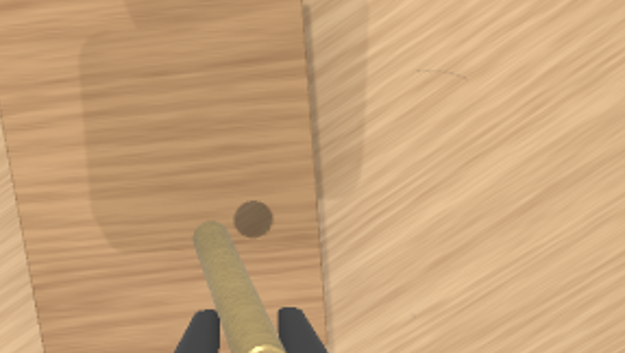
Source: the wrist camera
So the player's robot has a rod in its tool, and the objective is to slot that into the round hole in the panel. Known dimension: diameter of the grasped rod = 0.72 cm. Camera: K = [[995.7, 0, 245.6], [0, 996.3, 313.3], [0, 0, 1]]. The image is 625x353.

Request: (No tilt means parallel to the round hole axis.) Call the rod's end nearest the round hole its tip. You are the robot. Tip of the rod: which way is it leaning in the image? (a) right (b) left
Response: b

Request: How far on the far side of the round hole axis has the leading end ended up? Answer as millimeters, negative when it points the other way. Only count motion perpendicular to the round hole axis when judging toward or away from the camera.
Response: +0.7
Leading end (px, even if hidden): (210, 238)
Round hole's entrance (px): (253, 220)
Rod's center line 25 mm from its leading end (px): (226, 276)
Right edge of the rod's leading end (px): (226, 235)
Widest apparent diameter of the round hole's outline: 38 px
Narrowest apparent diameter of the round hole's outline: 36 px
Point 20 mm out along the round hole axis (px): (259, 249)
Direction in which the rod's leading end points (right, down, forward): [-0.14, -0.34, 0.93]
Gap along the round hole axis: 6.3 mm
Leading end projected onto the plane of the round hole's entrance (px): (210, 229)
